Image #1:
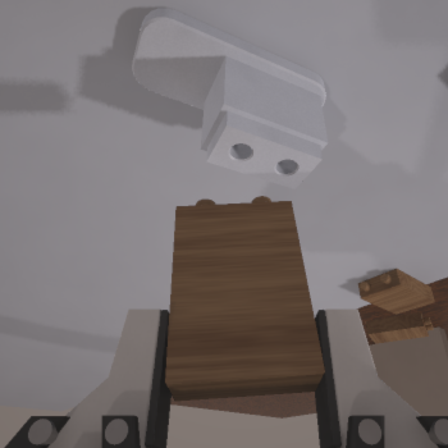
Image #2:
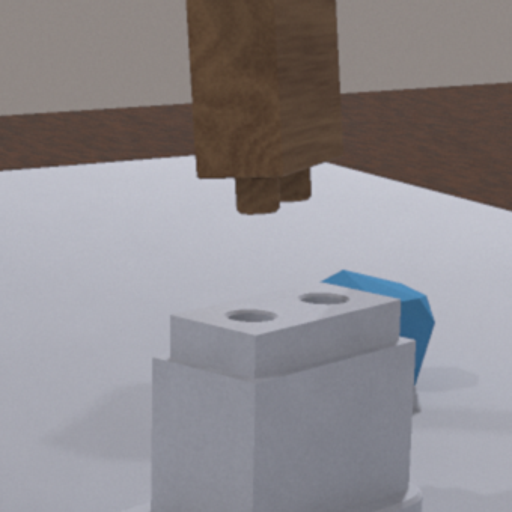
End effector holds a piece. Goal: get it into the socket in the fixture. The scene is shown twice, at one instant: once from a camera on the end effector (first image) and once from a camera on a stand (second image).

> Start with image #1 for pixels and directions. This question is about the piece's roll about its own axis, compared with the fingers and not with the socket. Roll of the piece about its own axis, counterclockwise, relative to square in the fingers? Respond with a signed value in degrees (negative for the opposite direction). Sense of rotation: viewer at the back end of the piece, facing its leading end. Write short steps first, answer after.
Across its leading end, its midline runs from [195, 205] to [270, 201]
Square in the fingers, that would run from [195, 205] to [270, 201]
So it's rolled about 0°
Final answer: 0
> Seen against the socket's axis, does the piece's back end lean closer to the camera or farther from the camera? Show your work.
If it were straight, the piece would be seen about 53° from end-on
It's seen about 47° from end-on
Its back end leans 53 - 47 = 6° closer to the camera, so its leading end points farther from the camera
Final answer: closer
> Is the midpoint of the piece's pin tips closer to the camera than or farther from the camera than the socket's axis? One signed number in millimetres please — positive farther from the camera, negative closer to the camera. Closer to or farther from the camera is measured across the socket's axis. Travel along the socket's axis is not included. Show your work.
Image #1: leading end at [233, 203], socket at [264, 160]
Image #2: leading end at [275, 206], socket at [288, 306]
Let g be the gap along the axis, d the offset away from image #1's camera, and s the offset to the right in image #1
s ≈ -10.6 mm
In image #1 it looks 13.3 mm out along the axis: 0.73 g + 0.68 d + 0.04 s = 13.3
In image #2 it looks 15.7 mm out along the axis: 0.97 g - 0.06 d + 0.22 s = 15.7
Solving: g = 18.6 mm, d = 0.2 mm
Final answer: +0.2
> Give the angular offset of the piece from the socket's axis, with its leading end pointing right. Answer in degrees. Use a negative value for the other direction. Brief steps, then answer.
Leading end at [233, 203]
50 mm back along its center line: [243, 351]
If it were straight, that would be at [230, 358]
The difference has a component of 13.2 px right
At about 3.97 px/mm, that's 13.2 / 3.97 = 3.3 mm
Its back end leans asin(3.3 / 50) = 4° that way, so its leading end points left
Final answer: -4
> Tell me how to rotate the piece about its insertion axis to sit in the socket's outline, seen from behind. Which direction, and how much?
Clockwise, 25 degrees
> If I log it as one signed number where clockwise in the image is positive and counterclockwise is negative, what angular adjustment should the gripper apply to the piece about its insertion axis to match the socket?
25°
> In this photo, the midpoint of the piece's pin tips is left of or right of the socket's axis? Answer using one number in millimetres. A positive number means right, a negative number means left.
-10.6
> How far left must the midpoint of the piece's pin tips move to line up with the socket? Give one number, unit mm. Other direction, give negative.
-10.6
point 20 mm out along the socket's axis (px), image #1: [266, 206]
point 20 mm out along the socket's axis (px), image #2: [291, 186]
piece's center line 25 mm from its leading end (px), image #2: [266, 45]
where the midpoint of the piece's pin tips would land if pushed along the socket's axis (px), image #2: [272, 321]
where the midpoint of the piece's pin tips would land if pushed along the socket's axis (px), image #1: [234, 161]
